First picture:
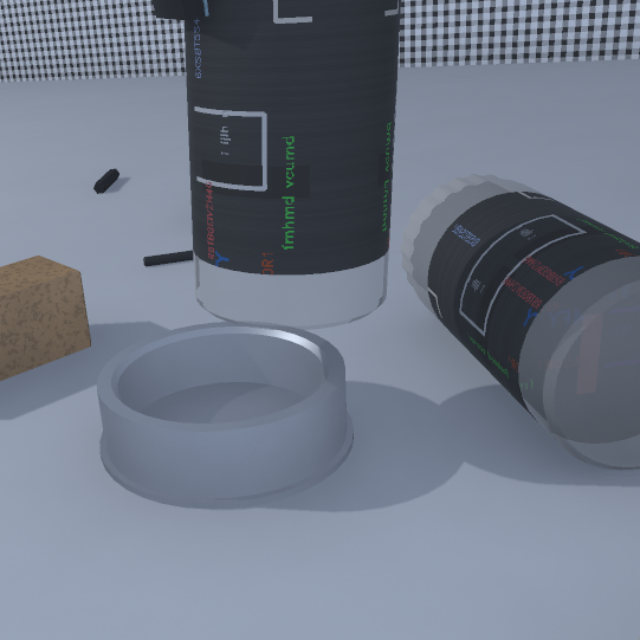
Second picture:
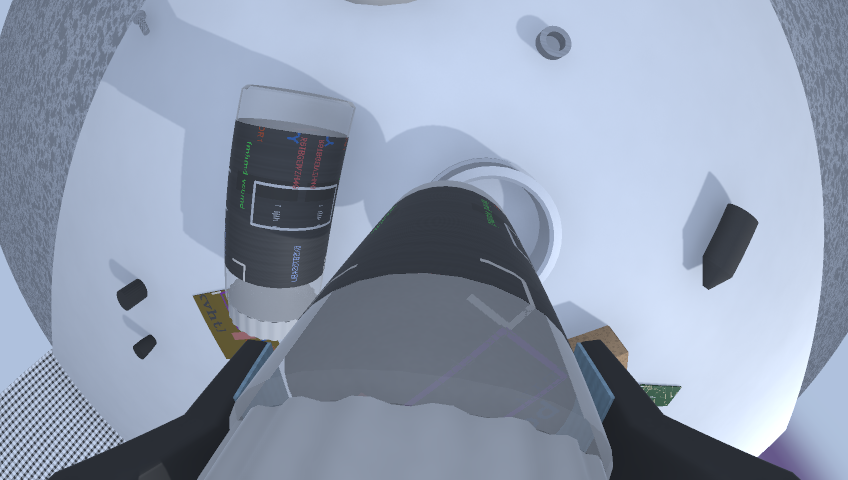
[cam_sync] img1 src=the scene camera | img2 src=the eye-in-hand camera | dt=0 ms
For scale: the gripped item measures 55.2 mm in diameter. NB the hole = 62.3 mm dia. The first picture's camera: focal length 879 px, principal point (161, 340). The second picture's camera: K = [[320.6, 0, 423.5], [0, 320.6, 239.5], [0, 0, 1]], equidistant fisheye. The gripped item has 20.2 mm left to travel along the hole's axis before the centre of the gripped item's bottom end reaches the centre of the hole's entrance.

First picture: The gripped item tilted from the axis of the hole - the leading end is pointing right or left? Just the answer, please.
Left

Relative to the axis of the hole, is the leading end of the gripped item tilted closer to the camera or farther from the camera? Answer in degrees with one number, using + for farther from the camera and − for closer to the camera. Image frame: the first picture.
-1

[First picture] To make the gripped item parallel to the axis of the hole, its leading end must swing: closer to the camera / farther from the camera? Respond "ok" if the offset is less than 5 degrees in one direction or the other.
ok

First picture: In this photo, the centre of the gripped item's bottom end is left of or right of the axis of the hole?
Right

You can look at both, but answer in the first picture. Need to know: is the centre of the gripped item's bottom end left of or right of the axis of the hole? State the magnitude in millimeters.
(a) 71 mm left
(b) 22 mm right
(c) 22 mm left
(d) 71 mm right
b

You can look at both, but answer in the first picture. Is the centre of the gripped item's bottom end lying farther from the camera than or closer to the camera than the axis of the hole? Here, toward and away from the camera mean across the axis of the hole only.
Farther
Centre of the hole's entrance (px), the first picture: (219, 369)
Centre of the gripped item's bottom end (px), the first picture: (289, 298)
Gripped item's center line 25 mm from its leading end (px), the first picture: (289, 214)
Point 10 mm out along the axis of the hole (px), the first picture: (216, 339)
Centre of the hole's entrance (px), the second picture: (490, 242)
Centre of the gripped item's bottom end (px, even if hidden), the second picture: (446, 245)
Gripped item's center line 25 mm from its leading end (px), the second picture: (444, 270)
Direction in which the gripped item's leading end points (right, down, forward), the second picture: [0.11, -0.33, 0.94]
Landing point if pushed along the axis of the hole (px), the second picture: (446, 230)
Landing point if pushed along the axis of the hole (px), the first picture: (292, 360)

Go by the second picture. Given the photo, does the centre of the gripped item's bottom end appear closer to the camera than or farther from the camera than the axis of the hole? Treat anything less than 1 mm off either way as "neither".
Closer

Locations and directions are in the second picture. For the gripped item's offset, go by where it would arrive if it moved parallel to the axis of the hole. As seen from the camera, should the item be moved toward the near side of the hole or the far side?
far
